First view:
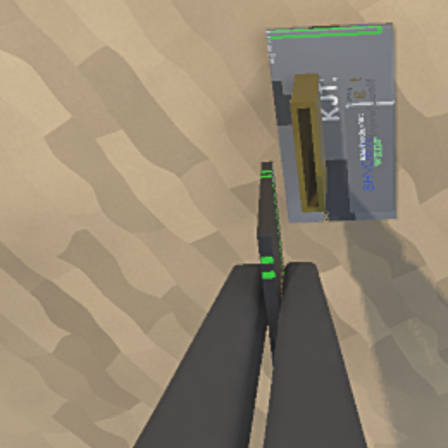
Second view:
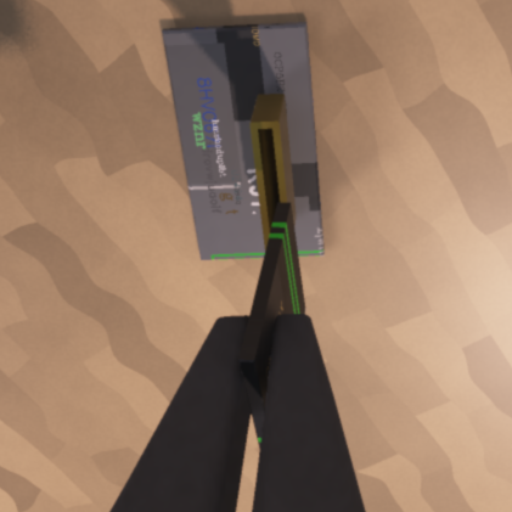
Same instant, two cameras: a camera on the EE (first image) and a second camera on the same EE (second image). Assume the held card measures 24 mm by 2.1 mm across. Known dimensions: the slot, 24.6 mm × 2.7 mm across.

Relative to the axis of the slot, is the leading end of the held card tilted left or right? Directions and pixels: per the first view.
Left
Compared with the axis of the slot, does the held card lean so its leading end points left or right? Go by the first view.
Left
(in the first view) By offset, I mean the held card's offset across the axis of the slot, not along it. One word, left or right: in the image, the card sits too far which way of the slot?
left
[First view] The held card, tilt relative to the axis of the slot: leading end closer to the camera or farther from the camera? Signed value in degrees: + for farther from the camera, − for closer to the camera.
12.5
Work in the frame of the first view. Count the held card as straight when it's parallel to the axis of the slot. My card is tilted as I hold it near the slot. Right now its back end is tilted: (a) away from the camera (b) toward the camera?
b
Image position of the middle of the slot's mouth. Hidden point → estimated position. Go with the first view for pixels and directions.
[308, 160]
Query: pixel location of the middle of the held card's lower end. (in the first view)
[273, 221]
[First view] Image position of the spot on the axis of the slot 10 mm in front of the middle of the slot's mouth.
[306, 185]
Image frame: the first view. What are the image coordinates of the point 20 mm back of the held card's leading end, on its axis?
[273, 270]
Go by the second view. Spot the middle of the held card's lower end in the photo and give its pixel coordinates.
[292, 258]
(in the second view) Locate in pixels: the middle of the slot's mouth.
[271, 190]
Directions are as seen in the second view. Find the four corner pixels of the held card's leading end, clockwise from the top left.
[277, 201], [291, 201], [306, 308], [294, 308]
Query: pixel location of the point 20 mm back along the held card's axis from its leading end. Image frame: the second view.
[273, 350]
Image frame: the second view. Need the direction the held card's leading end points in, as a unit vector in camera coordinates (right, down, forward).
[0.10, -0.71, 0.70]
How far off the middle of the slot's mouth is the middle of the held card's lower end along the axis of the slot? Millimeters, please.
23.4 mm
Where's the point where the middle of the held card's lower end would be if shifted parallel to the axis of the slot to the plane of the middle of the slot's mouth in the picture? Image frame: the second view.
[300, 192]
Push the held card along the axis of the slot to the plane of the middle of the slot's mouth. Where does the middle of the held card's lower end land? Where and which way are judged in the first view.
[283, 157]
